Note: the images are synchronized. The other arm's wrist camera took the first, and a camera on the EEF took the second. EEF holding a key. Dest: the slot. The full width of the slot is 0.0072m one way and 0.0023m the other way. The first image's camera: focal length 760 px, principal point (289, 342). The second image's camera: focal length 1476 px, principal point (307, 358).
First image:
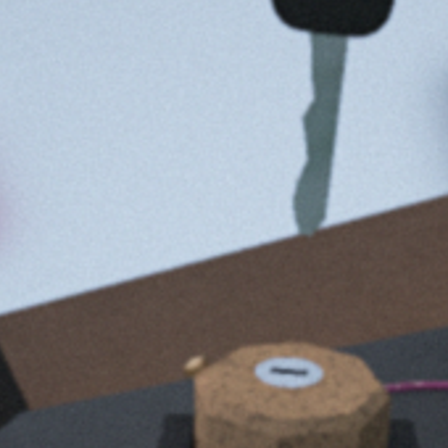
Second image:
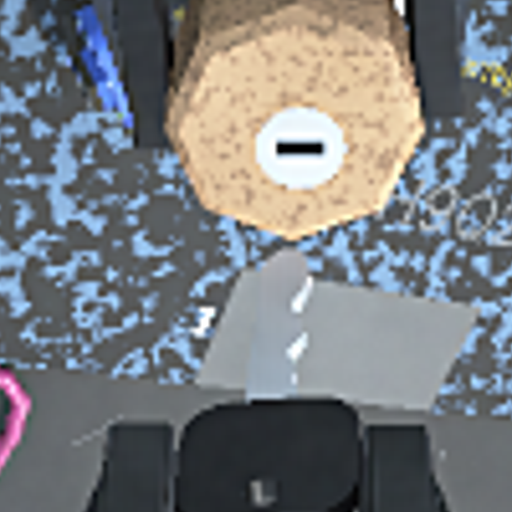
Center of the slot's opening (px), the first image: (289, 372)
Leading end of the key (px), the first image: (304, 233)
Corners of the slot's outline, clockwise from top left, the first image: (271, 367), (308, 371), (307, 376), (269, 372)
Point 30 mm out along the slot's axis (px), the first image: (296, 217)
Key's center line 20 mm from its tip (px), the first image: (317, 117)
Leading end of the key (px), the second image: (291, 254)
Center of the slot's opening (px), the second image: (300, 148)
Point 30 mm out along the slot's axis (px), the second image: (303, 259)
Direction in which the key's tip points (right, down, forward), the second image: [0.05, -0.58, 0.81]
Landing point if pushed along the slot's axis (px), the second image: (289, 155)
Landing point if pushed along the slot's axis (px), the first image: (297, 370)
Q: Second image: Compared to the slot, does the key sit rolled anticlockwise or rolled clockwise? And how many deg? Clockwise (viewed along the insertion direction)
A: Hard to tell from this view: somewhere between 1° anticlockwise and 30° anticlockwise. I'd look again from closer, or from another side.
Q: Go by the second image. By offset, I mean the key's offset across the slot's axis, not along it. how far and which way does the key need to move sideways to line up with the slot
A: 1.5 mm right
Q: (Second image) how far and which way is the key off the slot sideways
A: 1.5 mm left
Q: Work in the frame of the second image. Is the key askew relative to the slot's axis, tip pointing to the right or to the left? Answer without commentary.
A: Right
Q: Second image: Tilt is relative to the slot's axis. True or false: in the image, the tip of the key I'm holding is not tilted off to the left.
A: True
